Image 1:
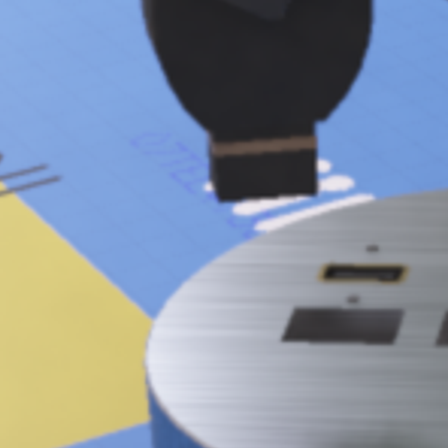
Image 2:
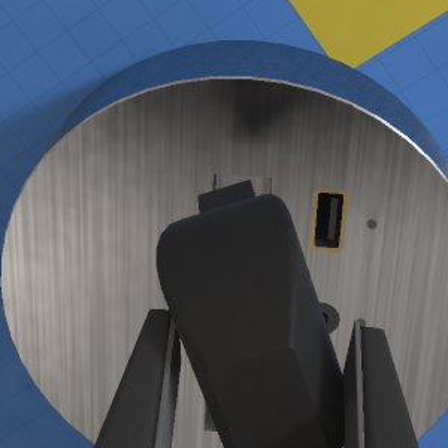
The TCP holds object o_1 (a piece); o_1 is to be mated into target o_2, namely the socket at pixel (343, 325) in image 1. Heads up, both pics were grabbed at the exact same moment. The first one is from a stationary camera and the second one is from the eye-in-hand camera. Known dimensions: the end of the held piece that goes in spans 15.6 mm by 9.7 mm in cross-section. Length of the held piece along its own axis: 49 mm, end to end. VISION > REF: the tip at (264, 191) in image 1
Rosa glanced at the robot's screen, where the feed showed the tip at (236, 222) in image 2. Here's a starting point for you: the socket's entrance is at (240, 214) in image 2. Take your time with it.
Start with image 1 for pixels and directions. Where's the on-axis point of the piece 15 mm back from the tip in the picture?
(259, 96)
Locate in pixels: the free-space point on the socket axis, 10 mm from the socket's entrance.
(339, 267)
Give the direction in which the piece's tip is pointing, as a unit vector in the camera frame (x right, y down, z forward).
[0.04, 0.96, 0.27]
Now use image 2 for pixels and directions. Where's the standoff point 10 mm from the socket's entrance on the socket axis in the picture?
(238, 238)
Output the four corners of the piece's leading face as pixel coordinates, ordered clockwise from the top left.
(199, 194), (249, 179), (272, 248), (224, 263)
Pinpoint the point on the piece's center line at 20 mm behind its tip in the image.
(247, 285)
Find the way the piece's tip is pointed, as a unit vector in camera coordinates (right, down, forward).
[-0.03, -0.34, 0.94]
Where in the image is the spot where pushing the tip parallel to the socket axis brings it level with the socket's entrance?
(242, 166)
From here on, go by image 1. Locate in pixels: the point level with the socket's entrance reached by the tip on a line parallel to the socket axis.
(274, 324)
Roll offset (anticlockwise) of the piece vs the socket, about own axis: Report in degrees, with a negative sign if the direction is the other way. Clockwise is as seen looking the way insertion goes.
19
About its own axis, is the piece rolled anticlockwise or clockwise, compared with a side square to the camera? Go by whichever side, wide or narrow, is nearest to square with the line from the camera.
Anticlockwise
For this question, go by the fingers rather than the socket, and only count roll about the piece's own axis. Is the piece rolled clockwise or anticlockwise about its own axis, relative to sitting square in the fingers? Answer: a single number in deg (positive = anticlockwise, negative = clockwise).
19
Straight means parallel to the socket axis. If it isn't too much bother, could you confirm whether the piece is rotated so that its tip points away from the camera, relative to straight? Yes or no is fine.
No
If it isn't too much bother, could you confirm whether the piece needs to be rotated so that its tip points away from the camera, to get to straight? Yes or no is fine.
Yes
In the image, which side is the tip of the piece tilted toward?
Left
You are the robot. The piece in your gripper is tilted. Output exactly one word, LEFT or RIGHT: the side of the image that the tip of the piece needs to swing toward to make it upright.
RIGHT
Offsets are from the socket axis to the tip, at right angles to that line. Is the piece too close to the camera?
No.
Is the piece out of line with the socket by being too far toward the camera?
No
